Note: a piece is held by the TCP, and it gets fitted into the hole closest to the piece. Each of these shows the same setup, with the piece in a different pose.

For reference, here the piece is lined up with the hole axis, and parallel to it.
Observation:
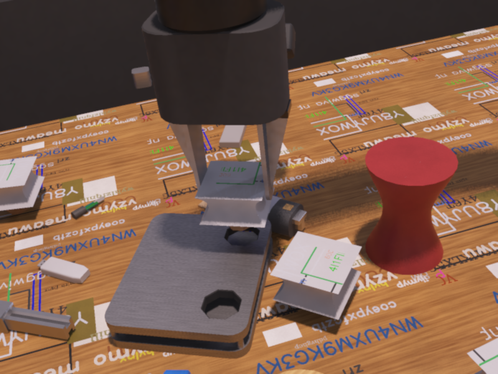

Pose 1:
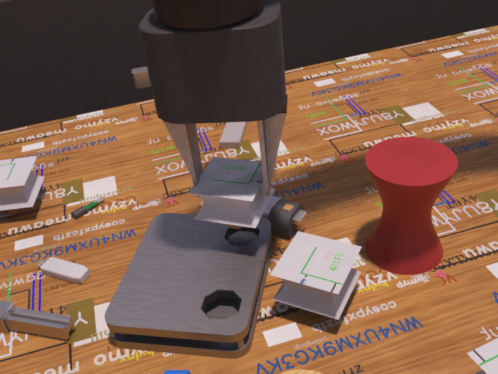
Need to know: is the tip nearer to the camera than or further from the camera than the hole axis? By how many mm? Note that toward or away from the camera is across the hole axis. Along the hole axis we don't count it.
Further, 1.4 mm
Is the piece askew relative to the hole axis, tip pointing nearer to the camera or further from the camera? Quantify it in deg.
0 degrees
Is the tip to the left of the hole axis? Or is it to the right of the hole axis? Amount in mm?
Left, 2.0 mm
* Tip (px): x=237, y=220
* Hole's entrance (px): x=242, y=234
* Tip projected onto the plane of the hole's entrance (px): x=239, y=233
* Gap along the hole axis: 13.2 mm

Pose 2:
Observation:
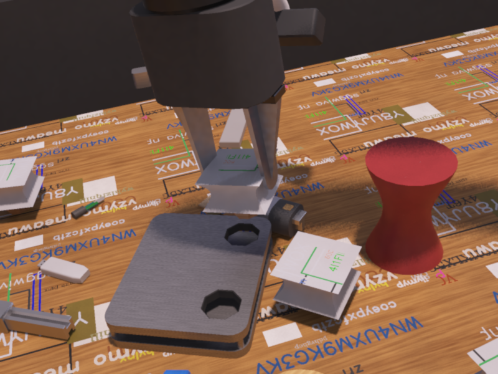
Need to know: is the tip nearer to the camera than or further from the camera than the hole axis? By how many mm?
Nearer, 1.5 mm
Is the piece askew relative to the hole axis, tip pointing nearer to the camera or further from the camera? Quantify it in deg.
Nearer, 2 degrees
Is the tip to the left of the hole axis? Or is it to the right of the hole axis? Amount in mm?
Right, 6.9 mm
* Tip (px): x=247, y=211
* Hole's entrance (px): x=242, y=234
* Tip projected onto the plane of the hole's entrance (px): x=250, y=234
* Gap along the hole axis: 23.5 mm

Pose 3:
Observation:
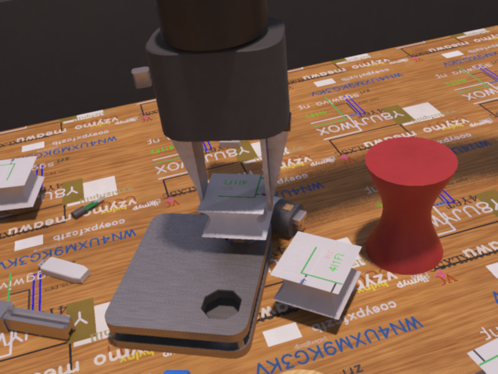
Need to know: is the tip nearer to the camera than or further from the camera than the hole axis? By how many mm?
Nearer, 0.1 mm
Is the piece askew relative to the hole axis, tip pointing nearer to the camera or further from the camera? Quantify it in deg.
0 degrees
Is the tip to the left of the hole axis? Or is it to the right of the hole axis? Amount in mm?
Left, 0.2 mm
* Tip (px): x=241, y=234
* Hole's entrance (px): x=242, y=234
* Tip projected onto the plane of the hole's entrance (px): x=241, y=234
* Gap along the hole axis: 0.2 mm

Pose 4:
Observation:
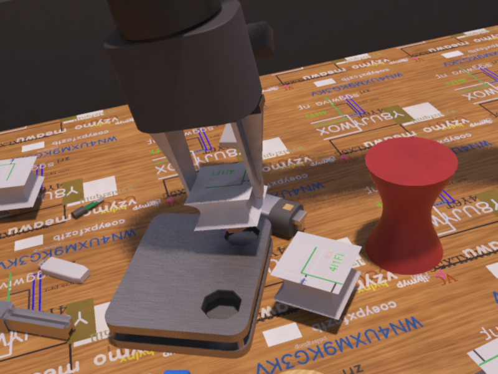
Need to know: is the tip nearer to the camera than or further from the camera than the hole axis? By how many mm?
Nearer, 1.5 mm
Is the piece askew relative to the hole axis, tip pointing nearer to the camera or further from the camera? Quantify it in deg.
Nearer, 2 degrees
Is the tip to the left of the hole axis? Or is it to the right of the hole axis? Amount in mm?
Left, 2.7 mm
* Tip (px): x=237, y=224
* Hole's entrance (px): x=242, y=234
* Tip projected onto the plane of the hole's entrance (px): x=238, y=235
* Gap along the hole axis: 11.6 mm

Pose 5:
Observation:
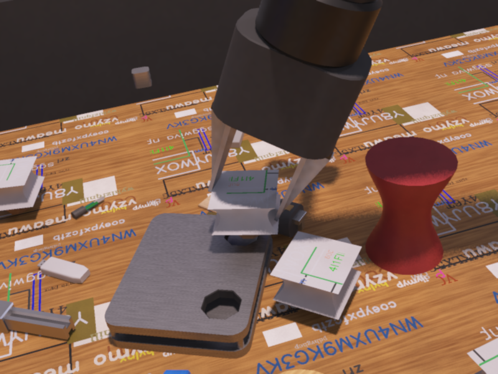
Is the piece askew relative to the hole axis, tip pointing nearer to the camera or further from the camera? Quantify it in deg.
0 degrees
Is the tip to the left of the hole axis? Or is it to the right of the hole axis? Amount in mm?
Right, 6.3 mm
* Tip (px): x=249, y=230
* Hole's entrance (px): x=242, y=234
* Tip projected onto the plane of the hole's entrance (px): x=249, y=233
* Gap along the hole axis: 2.9 mm
